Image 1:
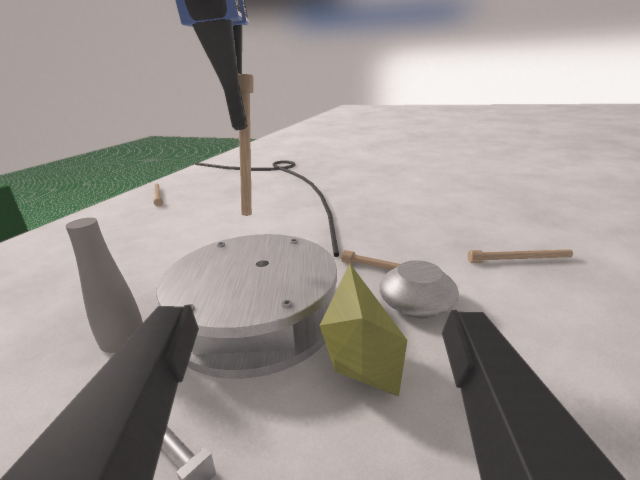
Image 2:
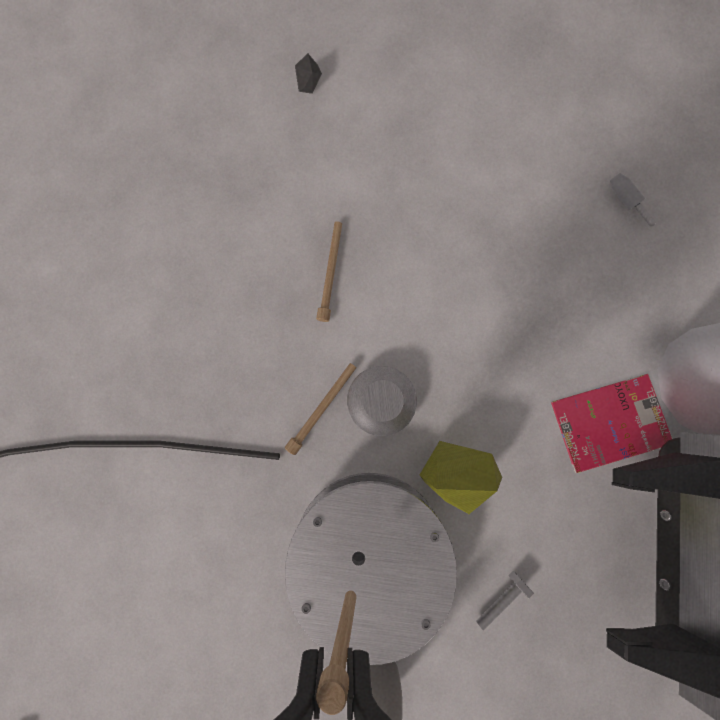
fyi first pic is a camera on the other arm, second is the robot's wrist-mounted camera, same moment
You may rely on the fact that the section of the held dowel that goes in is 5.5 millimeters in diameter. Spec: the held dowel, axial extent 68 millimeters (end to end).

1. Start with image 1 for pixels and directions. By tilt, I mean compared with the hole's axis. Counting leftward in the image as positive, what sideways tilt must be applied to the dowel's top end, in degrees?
6.3°
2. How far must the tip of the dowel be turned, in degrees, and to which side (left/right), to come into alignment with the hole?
6.3 degrees, right
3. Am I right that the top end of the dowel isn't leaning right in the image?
No
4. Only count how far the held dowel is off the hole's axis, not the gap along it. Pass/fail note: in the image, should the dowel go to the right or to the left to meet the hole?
To the right
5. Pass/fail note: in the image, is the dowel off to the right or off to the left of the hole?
Off to the left
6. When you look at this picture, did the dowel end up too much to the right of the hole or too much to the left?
left
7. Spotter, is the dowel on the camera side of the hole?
No
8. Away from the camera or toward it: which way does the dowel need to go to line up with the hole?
toward
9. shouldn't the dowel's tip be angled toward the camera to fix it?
no
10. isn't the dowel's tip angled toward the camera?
yes
